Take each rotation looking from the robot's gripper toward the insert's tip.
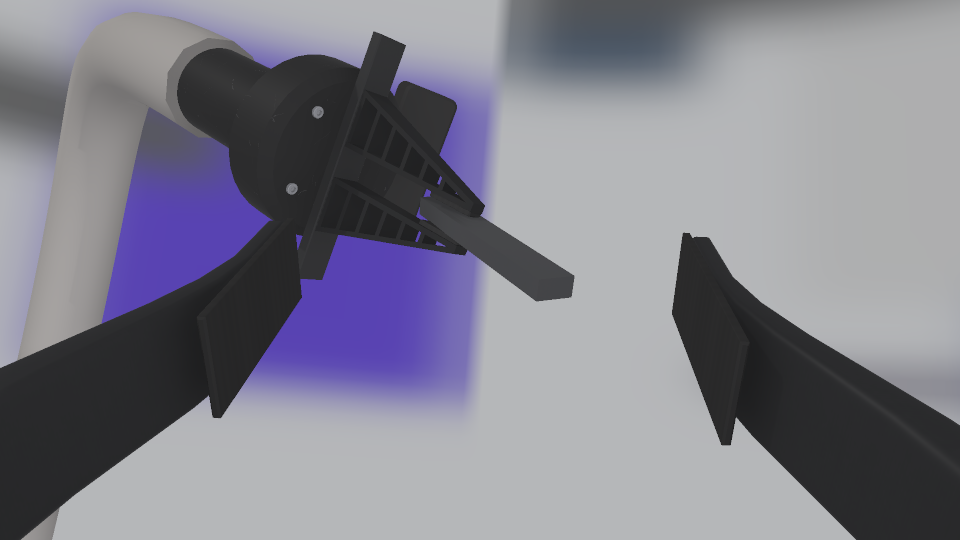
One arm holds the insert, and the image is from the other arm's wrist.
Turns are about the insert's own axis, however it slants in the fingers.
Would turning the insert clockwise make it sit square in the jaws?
no

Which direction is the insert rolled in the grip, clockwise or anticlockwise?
clockwise
